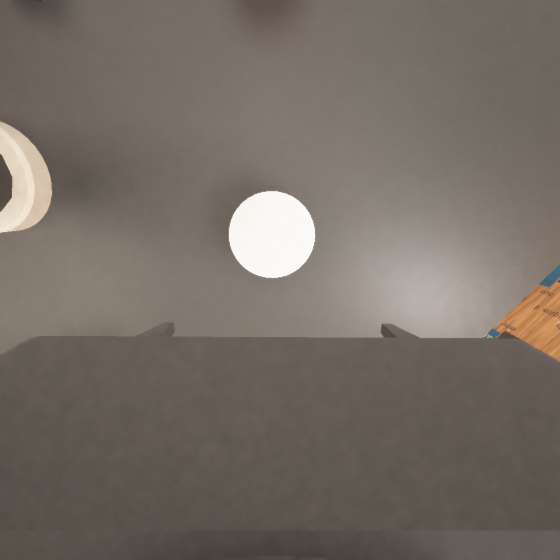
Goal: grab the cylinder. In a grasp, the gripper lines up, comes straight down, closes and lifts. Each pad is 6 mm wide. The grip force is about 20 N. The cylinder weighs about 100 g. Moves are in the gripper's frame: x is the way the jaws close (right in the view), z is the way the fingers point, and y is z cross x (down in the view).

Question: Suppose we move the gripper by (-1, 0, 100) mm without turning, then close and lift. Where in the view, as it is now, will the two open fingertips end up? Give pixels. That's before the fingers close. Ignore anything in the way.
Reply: (216, 275) and (338, 275)

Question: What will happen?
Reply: A finger catches its edge, and pushes it aside.

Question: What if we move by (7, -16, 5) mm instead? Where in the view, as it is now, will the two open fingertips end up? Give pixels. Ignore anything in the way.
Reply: (188, 294) and (394, 295)

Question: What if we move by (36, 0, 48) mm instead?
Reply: (253, 295) and (408, 296)

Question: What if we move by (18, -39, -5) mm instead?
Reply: (200, 253) and (434, 255)

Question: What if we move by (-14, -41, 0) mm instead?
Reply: (135, 246) and (361, 248)
